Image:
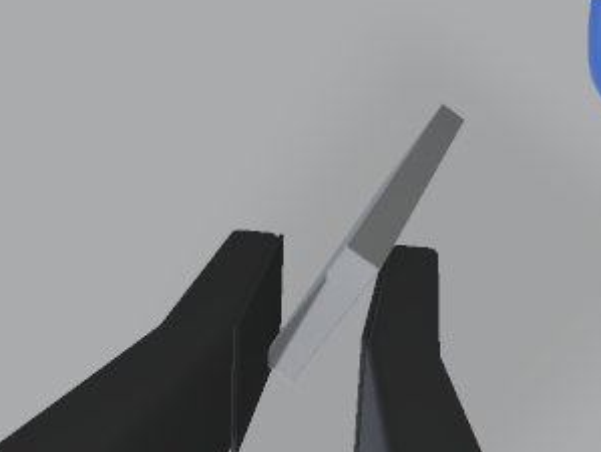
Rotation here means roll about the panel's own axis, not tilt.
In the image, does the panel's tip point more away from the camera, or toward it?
Away
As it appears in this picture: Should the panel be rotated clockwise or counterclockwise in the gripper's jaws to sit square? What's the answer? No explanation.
Counterclockwise
